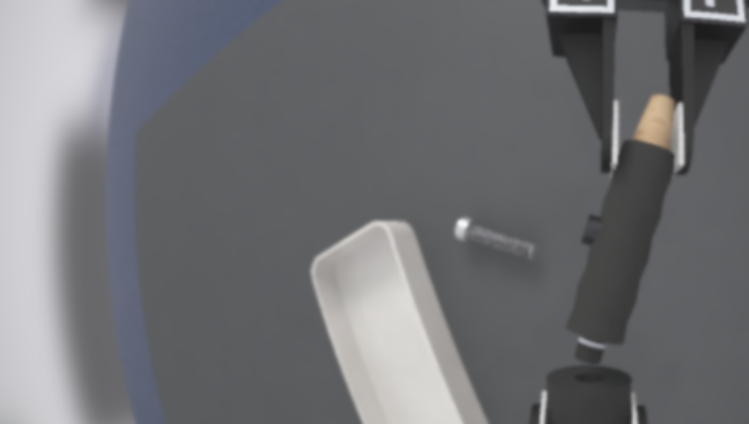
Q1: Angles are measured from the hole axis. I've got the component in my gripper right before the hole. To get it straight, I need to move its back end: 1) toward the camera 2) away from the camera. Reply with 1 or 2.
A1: 1

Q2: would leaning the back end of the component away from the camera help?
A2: no

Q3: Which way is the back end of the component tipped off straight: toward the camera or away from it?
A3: The back end is tipped away from the camera.

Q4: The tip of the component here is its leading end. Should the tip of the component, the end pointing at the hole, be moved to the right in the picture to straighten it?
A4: Yes

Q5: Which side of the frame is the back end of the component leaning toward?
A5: Right

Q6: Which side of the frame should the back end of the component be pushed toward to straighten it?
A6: Left

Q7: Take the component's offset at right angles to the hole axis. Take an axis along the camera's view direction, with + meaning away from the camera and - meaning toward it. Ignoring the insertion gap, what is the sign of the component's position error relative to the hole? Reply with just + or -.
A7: -
